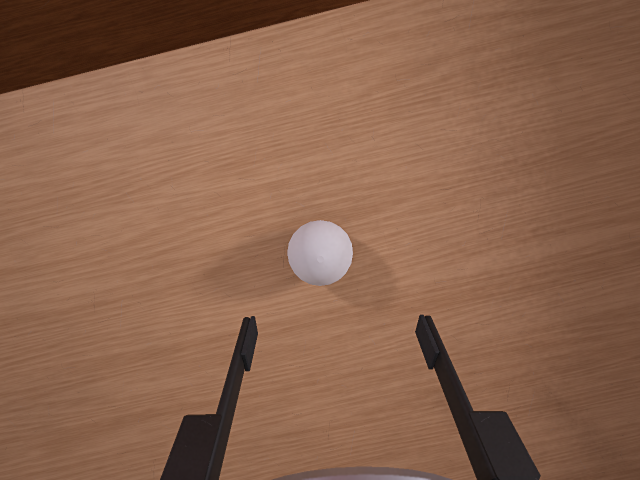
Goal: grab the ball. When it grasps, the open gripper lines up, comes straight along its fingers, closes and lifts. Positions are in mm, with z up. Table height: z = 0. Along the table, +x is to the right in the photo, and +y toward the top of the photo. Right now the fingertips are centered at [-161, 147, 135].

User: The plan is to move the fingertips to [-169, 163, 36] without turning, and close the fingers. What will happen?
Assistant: It's held firmly, and lifts cleanly.

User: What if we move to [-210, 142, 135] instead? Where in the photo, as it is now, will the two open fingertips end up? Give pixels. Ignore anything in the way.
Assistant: [167, 332] and [327, 331]

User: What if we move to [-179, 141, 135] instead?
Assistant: [223, 333] and [383, 332]

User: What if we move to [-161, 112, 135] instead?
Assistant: [258, 382] and [414, 381]

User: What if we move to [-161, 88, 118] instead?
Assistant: [265, 400] and [403, 399]

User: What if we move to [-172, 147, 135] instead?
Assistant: [237, 324] and [397, 323]

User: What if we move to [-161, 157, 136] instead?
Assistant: [255, 307] and [418, 305]

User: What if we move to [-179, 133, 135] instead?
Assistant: [224, 348] and [383, 346]
